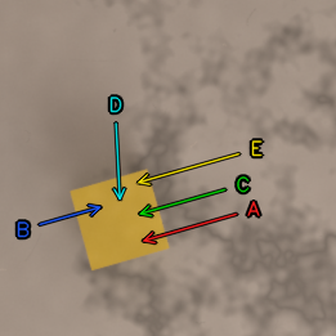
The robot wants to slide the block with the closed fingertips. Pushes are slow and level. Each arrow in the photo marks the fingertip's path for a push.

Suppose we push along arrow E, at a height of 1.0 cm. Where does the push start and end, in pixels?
From (239, 153) to (138, 182)

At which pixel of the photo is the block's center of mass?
(120, 219)

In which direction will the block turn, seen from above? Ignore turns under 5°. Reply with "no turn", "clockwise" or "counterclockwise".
counterclockwise
